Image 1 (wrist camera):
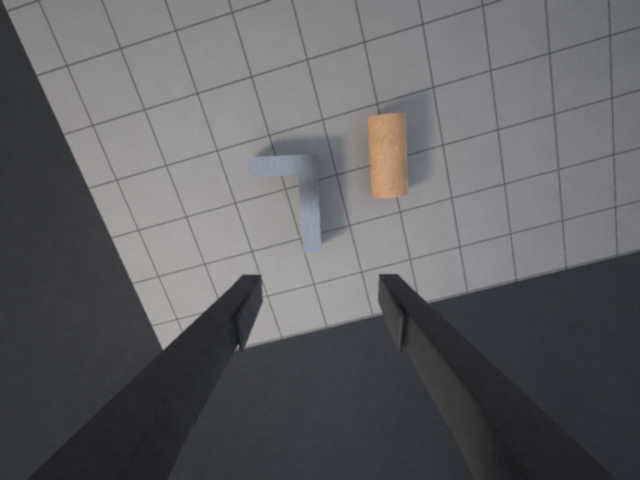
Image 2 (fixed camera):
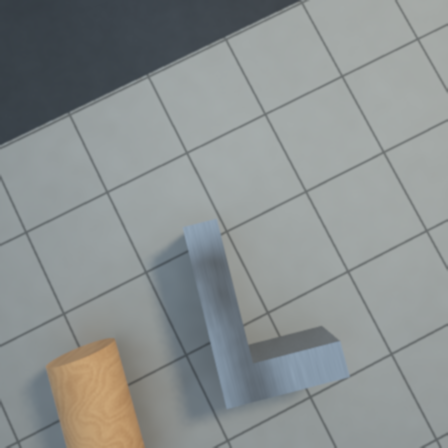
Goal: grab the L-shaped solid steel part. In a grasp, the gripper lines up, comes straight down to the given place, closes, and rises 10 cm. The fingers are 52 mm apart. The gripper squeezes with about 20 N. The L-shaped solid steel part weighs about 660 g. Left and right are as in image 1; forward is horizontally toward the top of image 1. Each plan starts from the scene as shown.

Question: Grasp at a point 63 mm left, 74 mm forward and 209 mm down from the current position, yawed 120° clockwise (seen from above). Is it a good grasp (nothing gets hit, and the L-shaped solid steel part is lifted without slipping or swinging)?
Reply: No

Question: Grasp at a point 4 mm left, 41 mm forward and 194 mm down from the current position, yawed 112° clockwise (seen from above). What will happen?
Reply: A finger hits the L-shaped solid steel part on the way in.

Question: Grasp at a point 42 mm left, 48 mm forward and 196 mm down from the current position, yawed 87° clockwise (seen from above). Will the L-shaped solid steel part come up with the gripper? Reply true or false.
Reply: true

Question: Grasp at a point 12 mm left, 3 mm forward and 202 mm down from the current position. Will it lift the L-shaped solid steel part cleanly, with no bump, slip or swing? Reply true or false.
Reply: true

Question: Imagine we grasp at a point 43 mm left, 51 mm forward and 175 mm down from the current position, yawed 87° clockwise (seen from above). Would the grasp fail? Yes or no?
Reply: Yes

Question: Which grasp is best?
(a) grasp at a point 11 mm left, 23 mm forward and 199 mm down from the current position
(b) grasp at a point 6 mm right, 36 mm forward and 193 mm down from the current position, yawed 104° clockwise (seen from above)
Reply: (a)

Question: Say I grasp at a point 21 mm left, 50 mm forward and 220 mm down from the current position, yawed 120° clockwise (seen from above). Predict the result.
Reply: A finger hits the table on the way in.
